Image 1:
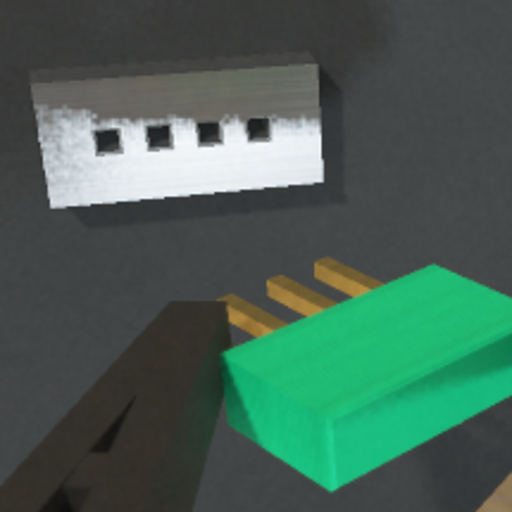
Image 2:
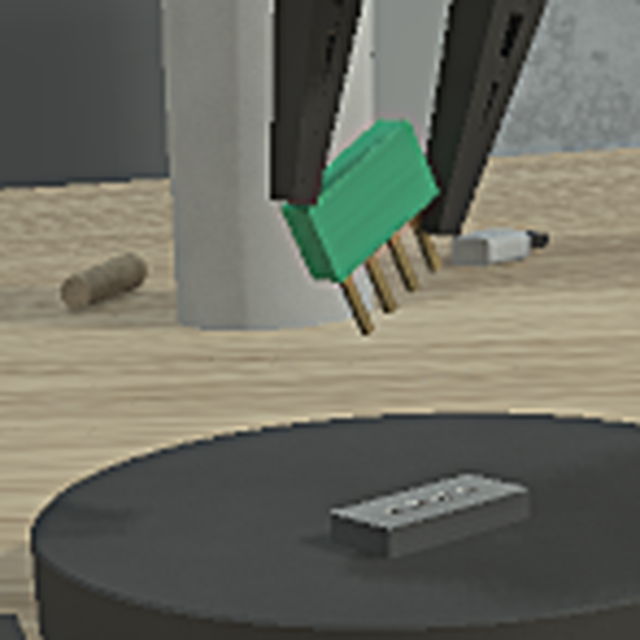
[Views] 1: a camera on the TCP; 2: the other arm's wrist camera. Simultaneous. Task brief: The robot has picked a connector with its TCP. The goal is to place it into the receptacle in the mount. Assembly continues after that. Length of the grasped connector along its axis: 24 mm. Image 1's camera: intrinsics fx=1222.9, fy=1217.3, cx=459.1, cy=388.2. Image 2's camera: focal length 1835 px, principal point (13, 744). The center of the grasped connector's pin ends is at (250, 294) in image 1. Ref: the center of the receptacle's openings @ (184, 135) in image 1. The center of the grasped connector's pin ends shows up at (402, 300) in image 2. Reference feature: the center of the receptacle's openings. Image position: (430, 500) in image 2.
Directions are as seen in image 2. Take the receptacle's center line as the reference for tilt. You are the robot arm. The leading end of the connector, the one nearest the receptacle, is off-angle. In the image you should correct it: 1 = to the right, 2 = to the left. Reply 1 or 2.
2
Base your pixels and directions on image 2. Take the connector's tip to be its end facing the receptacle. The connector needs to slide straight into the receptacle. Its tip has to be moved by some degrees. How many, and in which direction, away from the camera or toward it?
20 degrees, toward the camera.
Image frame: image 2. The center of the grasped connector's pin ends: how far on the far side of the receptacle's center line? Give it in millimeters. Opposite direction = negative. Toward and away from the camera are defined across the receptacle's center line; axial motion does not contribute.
1.6
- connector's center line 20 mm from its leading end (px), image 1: (411, 380)
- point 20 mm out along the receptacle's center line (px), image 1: (209, 209)
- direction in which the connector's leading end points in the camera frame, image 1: [-0.70, -0.37, 0.61]
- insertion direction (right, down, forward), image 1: [-0.29, -0.50, 0.81]
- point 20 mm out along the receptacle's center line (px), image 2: (429, 370)
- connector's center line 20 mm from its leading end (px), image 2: (353, 184)
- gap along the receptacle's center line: 30.2 mm
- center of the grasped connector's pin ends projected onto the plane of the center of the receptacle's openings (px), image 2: (404, 498)
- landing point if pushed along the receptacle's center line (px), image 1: (205, 168)
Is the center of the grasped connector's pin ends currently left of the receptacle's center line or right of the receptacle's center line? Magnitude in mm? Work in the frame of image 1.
right, 0.9 mm
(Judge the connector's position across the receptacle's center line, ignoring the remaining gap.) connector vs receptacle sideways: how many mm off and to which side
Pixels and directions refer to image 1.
0.9 mm, right
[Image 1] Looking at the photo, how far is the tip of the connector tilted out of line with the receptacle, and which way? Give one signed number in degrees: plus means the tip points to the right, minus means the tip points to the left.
-27°
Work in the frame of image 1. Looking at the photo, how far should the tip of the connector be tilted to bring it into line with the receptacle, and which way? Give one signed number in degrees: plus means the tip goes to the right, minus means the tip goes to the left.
27°
